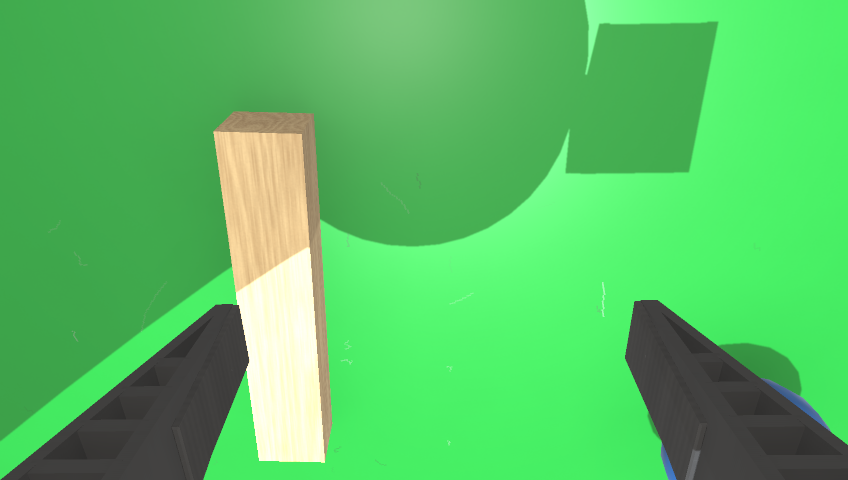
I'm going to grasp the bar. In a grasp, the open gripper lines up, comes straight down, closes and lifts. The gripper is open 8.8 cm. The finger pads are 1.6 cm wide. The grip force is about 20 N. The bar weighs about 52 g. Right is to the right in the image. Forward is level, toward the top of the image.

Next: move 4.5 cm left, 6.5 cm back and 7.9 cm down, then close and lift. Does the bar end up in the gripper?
Yes.

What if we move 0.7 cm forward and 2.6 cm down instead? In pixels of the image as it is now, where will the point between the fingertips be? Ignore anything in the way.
(435, 248)

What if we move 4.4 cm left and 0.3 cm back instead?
(244, 341)
